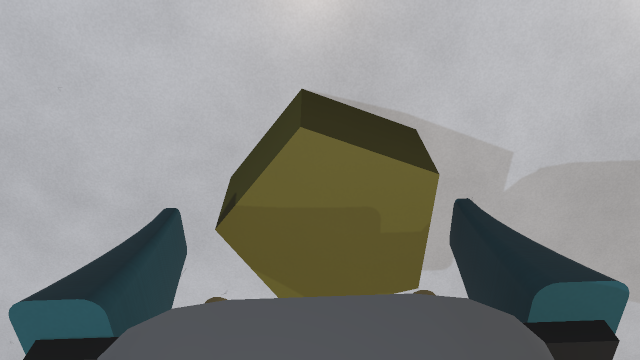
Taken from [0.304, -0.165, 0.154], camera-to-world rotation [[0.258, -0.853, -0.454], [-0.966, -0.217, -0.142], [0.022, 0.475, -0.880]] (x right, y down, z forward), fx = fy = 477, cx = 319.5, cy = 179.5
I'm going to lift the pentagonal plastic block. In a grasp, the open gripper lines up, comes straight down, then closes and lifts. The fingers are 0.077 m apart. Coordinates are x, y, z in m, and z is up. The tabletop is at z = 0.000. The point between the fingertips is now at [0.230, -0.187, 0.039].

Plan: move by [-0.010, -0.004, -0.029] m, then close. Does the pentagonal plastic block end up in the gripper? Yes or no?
Yes

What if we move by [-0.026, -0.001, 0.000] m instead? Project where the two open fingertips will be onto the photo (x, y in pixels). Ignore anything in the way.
[176, 299] and [422, 290]

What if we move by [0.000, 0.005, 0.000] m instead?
[165, 227] and [434, 218]
